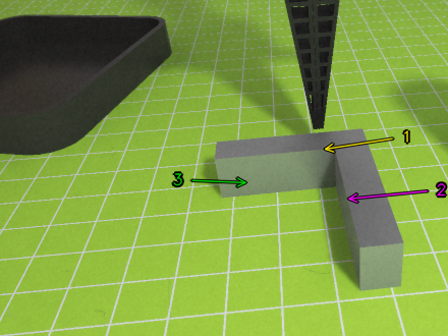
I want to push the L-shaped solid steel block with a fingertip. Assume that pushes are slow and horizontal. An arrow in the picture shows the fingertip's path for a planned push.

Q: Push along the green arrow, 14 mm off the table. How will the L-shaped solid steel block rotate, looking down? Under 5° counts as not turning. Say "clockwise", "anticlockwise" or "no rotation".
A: no rotation
